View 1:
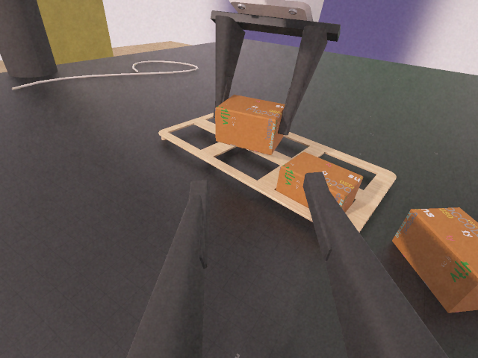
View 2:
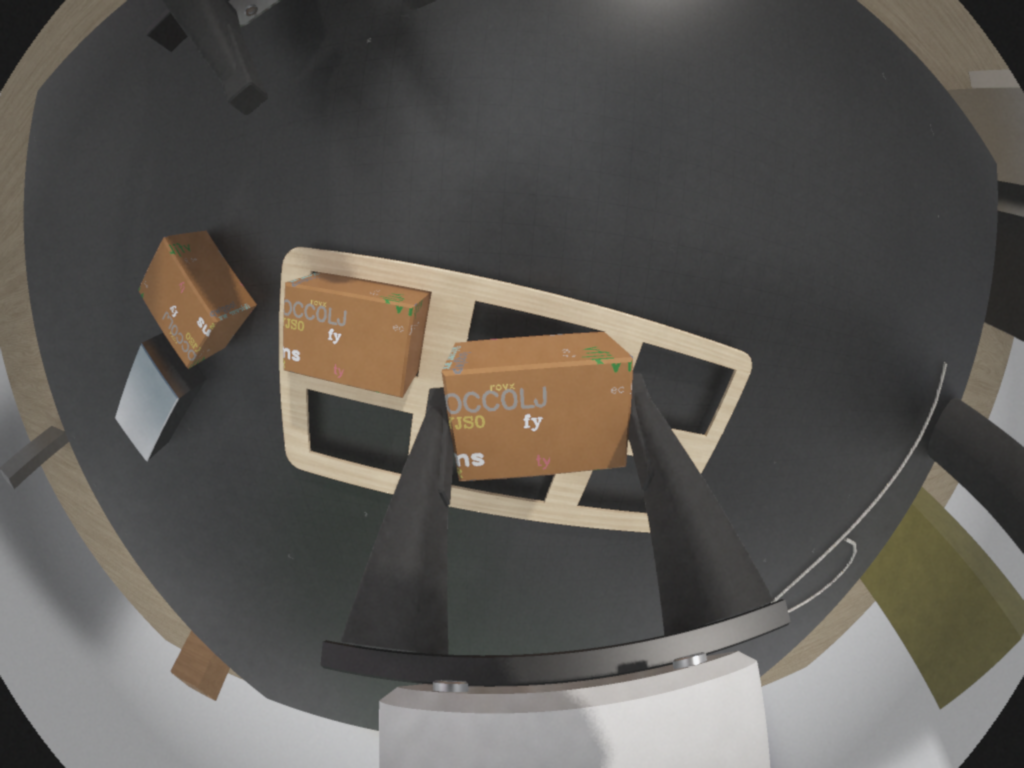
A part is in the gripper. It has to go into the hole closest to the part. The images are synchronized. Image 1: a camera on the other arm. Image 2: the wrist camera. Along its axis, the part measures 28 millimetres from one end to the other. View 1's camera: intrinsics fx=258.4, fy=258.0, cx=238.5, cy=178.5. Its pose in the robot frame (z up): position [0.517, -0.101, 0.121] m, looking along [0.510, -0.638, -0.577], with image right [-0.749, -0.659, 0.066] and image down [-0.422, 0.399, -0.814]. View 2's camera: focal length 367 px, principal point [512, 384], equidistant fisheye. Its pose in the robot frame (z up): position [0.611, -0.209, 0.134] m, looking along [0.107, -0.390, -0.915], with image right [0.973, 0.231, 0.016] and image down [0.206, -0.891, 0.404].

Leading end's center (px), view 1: [250, 139]
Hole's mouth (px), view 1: [247, 160]
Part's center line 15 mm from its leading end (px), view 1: [251, 122]
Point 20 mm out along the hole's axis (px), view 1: [249, 139]
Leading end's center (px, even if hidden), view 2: [533, 384]
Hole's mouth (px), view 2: [530, 359]
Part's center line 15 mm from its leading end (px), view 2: [537, 403]
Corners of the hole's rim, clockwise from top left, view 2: [475, 300], [605, 331], [578, 412], [457, 387]
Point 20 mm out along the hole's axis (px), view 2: [534, 381]
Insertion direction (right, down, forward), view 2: [-0.02, -0.40, 0.91]
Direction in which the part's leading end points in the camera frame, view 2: [-0.02, -0.36, 0.93]
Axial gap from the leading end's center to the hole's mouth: 18.9 mm
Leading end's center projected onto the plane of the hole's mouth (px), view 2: [529, 363]
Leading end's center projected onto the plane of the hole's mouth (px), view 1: [248, 159]
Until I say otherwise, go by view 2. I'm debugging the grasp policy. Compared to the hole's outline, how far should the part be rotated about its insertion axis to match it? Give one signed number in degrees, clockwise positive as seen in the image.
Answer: 18°
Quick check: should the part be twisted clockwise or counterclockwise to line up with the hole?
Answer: clockwise
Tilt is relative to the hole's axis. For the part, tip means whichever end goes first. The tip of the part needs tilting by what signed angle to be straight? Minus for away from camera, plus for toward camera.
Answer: +3°
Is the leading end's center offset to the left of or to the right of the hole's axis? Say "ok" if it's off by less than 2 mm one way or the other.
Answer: ok
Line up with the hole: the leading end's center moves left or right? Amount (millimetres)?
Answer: 0.5 mm right
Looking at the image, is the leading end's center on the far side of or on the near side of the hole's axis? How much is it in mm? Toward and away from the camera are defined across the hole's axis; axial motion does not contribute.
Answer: 1.4 mm to the far side
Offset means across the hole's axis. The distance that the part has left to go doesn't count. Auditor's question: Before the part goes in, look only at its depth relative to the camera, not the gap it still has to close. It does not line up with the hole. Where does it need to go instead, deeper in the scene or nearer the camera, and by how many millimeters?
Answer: Nearer the camera, 1.4 mm
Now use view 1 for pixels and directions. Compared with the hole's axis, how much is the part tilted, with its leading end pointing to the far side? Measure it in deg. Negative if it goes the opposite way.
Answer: +2
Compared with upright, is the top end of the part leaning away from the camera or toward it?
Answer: toward
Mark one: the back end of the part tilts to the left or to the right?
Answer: left
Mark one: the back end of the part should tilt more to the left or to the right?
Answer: right
